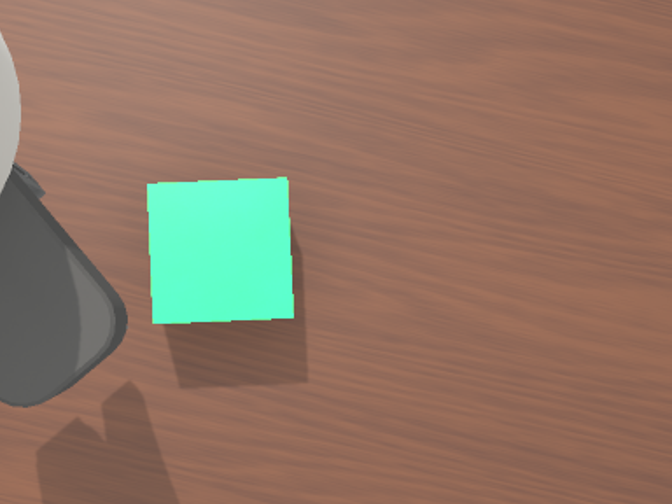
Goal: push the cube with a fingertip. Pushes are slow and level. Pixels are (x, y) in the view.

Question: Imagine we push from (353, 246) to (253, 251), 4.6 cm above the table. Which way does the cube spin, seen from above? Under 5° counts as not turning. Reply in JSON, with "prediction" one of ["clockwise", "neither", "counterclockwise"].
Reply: {"prediction": "neither"}
